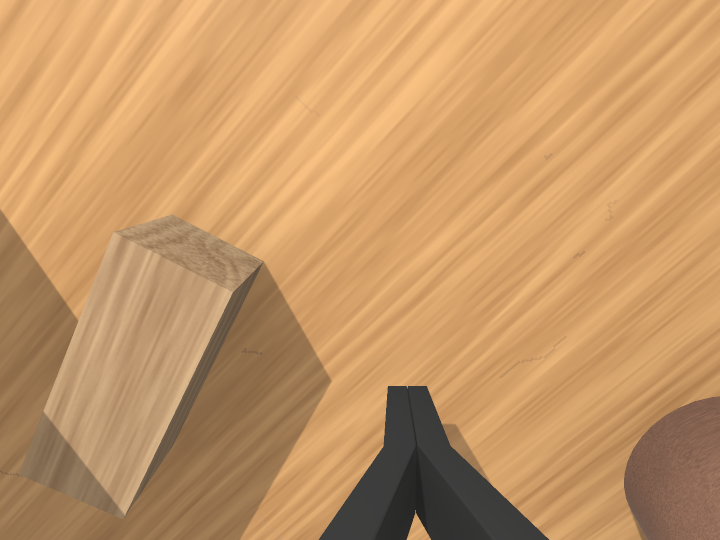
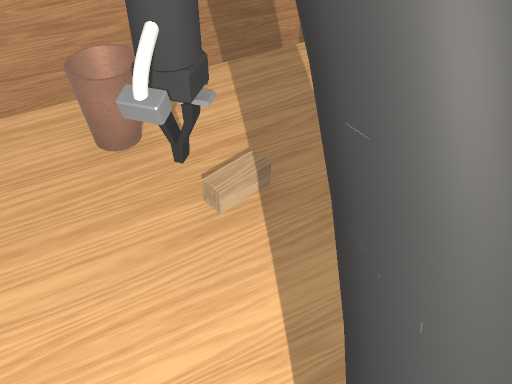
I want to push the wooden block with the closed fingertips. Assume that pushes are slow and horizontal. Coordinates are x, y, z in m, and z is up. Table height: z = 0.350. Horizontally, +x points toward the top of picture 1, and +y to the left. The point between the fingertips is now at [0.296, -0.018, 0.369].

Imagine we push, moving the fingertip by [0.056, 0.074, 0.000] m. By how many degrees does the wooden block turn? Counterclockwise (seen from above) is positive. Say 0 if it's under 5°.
44

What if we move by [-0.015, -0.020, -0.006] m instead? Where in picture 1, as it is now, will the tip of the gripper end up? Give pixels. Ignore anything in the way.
[467, 447]
